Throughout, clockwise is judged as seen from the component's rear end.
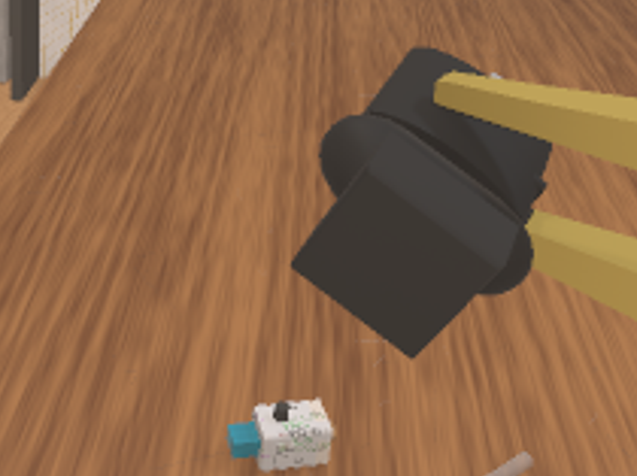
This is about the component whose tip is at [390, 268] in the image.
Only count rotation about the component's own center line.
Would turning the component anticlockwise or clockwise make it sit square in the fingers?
clockwise
